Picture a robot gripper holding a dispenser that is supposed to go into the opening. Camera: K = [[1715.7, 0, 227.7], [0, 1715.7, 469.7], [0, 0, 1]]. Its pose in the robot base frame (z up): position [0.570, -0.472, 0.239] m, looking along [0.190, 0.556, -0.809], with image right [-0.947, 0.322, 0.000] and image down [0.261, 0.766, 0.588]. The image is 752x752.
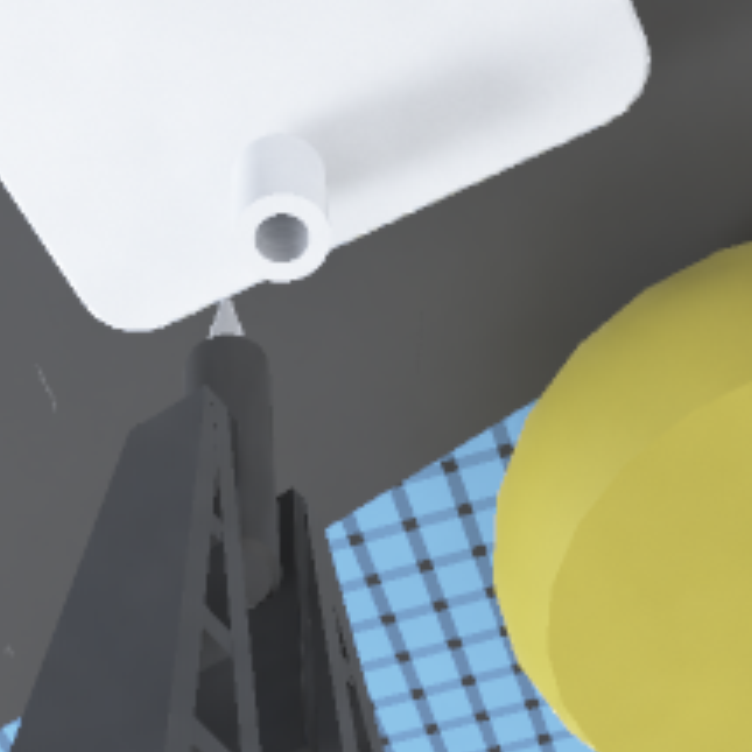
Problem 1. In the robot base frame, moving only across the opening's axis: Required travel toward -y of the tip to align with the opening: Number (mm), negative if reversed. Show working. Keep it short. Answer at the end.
Move to the right ≈ 7.6 mm, along [-0.96, 0.29, 0.00]
Move further from the camera ≈ -4.7 mm, along [0.29, 0.96, 0.00]
y: 7.6 × 0.29 + -4.7 × 0.96 = -2.3 mm
Answer: 2.3

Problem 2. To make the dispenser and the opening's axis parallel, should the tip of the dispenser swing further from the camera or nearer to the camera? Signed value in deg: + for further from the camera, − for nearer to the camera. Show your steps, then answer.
Tip at (225, 302)
20 mm back along its center line: (227, 387)
If it were straight, that would be at (225, 385)
The difference has a component of 1.5 px further from the camera
At about 6.85 px/mm, that's 1.5 / 6.85 = 0.2 mm
Its back end leans asin(0.2 / 20) = 1° that way, so its tip points nearer to the camera
Answer: 1

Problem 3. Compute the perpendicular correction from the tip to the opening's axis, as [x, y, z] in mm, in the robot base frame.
[-8.7, -2.2, 0.0]

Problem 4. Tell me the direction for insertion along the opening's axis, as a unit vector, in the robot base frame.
[0.00, 0.00, -1.00]

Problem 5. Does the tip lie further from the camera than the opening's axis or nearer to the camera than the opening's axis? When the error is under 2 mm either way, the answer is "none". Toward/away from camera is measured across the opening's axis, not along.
Further

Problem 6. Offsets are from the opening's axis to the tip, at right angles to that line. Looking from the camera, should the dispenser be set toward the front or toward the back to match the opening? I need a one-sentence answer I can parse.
It should be set toward the front.
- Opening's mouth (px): (281, 238)
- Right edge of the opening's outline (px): (309, 237)
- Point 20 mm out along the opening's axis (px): (285, 315)
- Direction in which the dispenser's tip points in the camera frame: [-0.01, -0.60, 0.80]
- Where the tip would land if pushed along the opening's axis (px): (226, 270)
